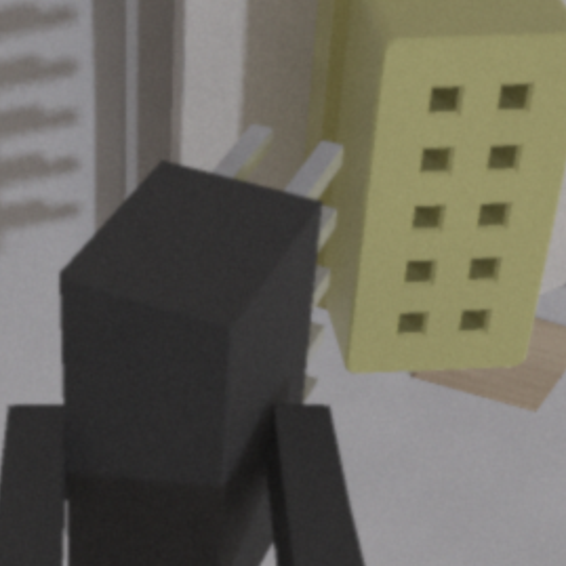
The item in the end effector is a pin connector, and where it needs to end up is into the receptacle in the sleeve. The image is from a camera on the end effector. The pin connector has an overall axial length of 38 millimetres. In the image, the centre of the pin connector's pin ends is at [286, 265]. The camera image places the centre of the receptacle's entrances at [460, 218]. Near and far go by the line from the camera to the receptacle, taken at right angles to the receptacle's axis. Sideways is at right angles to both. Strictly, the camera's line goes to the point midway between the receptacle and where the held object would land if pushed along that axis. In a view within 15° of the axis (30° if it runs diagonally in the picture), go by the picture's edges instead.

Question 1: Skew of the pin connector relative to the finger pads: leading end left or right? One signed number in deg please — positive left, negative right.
-27
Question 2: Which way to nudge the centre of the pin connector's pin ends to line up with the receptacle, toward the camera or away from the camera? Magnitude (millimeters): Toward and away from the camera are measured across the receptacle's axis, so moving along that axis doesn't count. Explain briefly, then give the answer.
Leading end at [286, 265], receptacle at [460, 218]
Gap along the axis ≈ 9.1 mm
Pushed straight in, it lands at [274, 221]
Its miss has a component of 61.4 px toward the camera
Scale that way ≈ 6.77 px/mm
Offset = 61.4 / 6.77 = 9.1 mm
So: Away, 9.1 mm
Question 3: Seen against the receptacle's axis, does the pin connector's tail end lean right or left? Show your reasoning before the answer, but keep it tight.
Leading end at [286, 265]
30 mm back along its center line: [176, 422]
If it were straight, that would be at [336, 443]
The difference has a component of 142.9 px left
At about 10.12 px/mm, that's 142.9 / 10.12 = 14.1 mm
Its tail end leans asin(14.1 / 30) = 28° that way, so its leading end points right
So: Left
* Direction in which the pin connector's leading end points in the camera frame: [0.45, -0.53, 0.72]
